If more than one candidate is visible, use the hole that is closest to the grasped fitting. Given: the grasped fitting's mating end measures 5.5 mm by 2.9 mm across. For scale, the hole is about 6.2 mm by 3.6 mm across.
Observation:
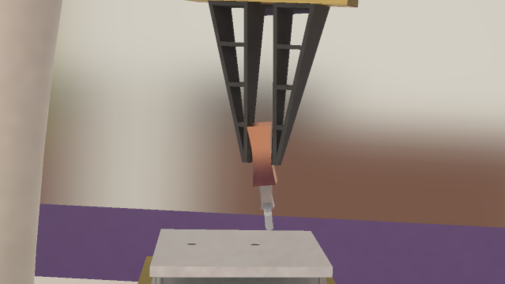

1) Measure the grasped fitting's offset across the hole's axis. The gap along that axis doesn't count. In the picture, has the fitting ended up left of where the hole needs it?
No

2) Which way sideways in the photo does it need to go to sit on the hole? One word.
left

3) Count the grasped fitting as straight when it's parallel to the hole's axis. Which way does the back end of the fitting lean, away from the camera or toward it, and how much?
Toward the camera, 9 degrees.

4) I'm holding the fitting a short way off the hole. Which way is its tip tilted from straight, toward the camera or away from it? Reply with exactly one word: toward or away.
away

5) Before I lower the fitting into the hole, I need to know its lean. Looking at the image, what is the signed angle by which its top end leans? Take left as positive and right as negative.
8°

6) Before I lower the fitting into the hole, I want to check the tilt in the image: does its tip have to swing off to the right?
No

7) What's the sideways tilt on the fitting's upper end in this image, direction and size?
Left, 8°
